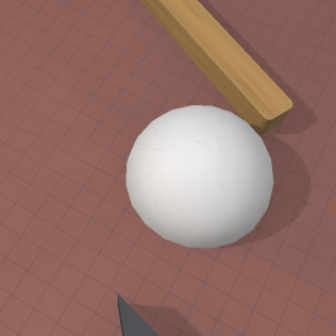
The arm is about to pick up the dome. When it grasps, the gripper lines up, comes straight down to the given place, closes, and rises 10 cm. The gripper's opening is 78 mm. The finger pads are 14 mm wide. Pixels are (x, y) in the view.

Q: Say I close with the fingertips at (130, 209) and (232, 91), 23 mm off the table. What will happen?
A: It slips out of the fingers as they lift.
